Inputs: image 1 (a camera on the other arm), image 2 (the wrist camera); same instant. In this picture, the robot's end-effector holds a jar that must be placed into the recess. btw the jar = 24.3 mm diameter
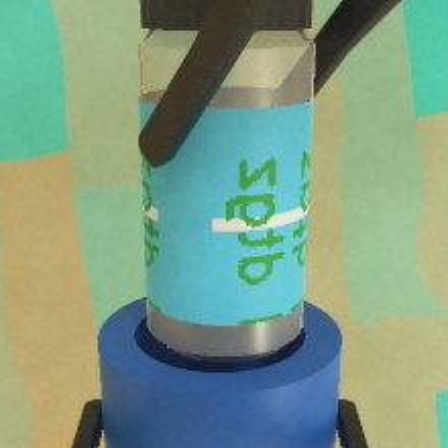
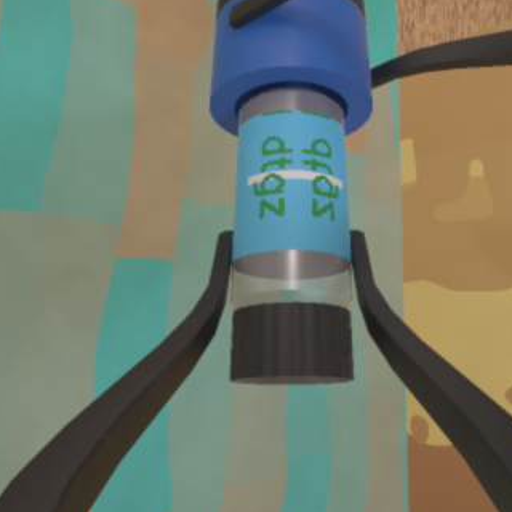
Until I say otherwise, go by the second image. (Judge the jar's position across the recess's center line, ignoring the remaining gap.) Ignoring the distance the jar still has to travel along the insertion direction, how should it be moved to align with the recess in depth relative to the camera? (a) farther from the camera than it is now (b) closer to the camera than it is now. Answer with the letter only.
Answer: a

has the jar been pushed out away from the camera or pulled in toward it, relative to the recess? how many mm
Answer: pulled in toward the camera, 1 mm
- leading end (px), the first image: [224, 331]
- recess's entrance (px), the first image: [219, 331]
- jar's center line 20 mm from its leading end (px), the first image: [225, 210]
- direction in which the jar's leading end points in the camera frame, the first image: [0.00, 0.93, 0.36]
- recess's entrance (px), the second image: [291, 111]
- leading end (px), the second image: [291, 110]
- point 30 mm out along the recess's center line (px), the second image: [291, 235]
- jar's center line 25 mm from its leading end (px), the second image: [291, 211]
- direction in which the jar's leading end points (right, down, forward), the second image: [-0.01, -0.87, 0.49]
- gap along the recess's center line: 0 mm
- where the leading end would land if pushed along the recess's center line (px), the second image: [291, 109]
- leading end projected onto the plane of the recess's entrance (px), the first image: [224, 332]

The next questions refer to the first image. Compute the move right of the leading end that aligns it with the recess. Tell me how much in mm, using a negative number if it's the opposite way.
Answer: -1

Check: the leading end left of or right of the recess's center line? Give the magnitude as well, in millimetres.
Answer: 1 mm right
